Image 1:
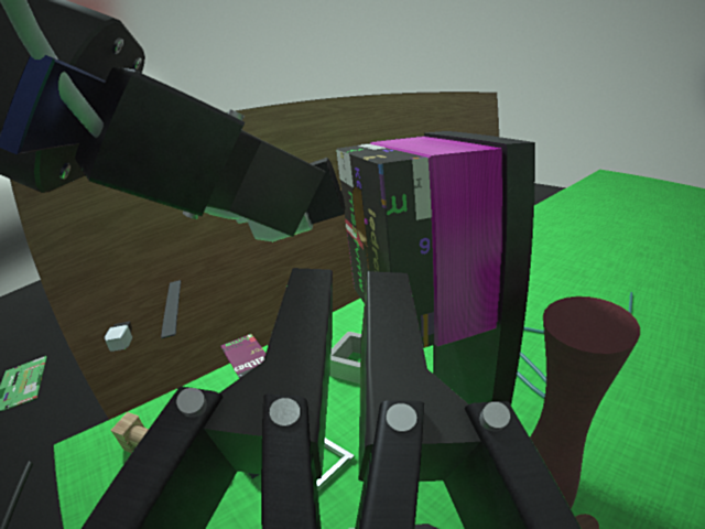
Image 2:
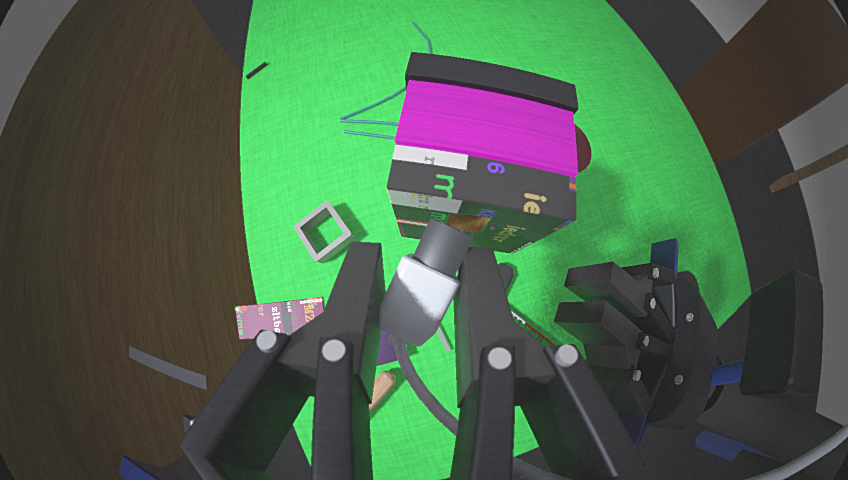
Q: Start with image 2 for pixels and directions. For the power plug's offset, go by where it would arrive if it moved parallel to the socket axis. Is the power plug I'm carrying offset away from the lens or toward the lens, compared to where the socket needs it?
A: It's offset toward the lens.
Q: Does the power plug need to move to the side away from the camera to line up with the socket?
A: Yes
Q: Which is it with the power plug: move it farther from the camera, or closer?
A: Move it farther from the camera, 11.7 mm.
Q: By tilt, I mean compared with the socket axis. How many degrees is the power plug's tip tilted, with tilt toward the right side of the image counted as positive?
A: 17.5°
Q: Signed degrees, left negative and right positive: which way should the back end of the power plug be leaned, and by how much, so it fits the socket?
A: +17.5°
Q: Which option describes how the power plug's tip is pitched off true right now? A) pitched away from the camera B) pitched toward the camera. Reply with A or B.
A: B
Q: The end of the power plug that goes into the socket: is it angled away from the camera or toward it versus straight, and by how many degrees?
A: Toward the camera, 10.5°
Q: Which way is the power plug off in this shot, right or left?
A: It's off to the left.
